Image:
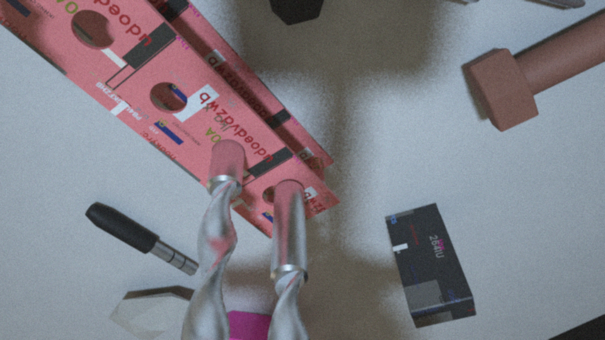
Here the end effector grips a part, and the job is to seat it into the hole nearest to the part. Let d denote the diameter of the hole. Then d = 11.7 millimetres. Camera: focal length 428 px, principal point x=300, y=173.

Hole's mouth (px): x=277, y=196
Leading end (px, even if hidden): x=289, y=191
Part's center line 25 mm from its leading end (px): x=289, y=236
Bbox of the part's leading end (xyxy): [277, 181, 301, 200]
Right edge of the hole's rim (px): x=292, y=195
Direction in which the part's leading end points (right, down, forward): [-0.02, -0.57, 0.82]
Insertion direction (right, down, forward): [-0.05, -0.67, 0.75]
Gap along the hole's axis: 2 mm
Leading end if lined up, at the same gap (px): x=277, y=199
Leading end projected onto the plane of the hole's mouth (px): x=289, y=187
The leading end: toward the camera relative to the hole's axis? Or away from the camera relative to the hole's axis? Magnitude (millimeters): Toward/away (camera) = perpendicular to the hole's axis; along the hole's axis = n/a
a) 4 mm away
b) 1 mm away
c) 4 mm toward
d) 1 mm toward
c
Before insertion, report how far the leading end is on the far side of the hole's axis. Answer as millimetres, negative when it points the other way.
-4
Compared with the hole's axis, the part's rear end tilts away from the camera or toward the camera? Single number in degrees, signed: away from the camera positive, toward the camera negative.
-6.8
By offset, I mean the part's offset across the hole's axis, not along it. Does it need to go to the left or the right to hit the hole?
left
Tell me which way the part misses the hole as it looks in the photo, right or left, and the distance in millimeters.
Right, 5 millimeters
